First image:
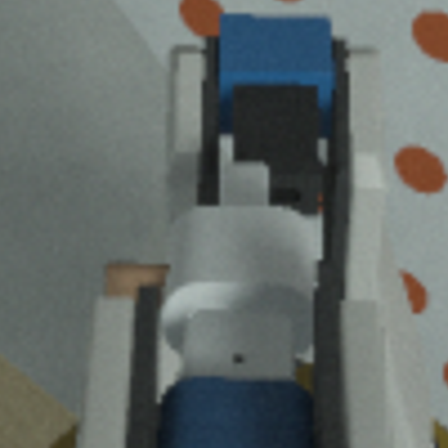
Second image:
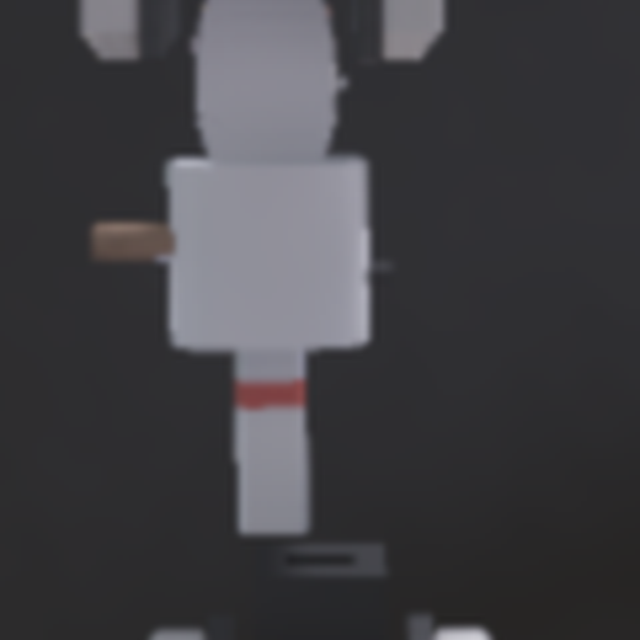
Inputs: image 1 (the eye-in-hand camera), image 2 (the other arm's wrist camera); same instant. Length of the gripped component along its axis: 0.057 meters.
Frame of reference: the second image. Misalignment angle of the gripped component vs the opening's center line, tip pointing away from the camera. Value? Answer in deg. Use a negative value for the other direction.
-9.0
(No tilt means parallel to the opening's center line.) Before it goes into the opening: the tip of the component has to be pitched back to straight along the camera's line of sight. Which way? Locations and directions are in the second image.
Away from the lens
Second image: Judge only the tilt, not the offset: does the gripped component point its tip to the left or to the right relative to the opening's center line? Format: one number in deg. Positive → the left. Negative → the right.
-0.7
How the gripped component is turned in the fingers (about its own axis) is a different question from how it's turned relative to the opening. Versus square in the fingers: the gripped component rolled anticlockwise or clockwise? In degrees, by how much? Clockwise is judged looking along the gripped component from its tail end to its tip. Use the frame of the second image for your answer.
Unclear from this view: probably between 7.0° clockwise and 23.0° anticlockwise. I'd look again from closer, or from another side.
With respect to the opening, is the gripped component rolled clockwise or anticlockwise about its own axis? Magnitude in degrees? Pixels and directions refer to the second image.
Can't tell exactly from this view: somewhere between 13.0° clockwise and 16.0° anticlockwise. I'd look again from closer, or from another side.
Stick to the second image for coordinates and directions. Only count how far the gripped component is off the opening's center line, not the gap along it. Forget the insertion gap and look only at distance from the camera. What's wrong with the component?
Too far from the camera.
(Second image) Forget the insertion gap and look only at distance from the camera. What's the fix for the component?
Move it toward the camera.
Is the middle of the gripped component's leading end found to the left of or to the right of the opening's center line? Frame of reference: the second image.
left
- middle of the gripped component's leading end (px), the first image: [244, 168]
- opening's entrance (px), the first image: [276, 195]
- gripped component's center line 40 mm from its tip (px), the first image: [236, 436]
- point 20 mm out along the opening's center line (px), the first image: [279, 345]
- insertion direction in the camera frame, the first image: [0.01, -0.52, 0.85]
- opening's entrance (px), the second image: [319, 560]
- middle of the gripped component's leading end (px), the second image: [273, 531]
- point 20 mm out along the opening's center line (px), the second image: [319, 268]
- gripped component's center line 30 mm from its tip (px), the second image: [266, 88]
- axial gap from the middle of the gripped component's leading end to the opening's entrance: 0.001 m
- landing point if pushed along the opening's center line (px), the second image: [273, 539]
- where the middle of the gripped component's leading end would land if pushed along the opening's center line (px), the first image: [244, 165]
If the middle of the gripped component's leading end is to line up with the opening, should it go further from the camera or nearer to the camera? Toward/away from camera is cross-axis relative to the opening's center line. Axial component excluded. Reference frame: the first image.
further
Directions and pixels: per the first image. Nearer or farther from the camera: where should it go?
farther
